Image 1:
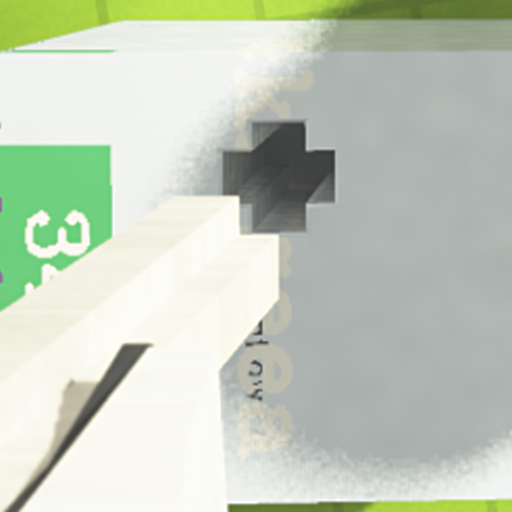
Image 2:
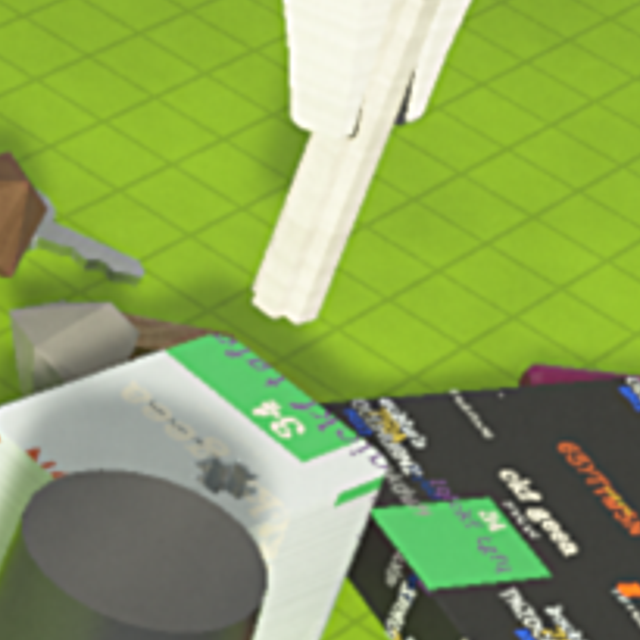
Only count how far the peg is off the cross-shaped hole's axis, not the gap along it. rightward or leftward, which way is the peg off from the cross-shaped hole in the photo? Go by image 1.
rightward
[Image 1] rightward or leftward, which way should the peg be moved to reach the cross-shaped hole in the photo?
leftward
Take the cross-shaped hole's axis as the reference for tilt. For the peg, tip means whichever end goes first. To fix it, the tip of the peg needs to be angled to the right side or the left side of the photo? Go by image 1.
It needs to be angled to the left side.
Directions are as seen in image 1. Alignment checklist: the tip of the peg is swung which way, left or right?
right
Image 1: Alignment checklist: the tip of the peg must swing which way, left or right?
left
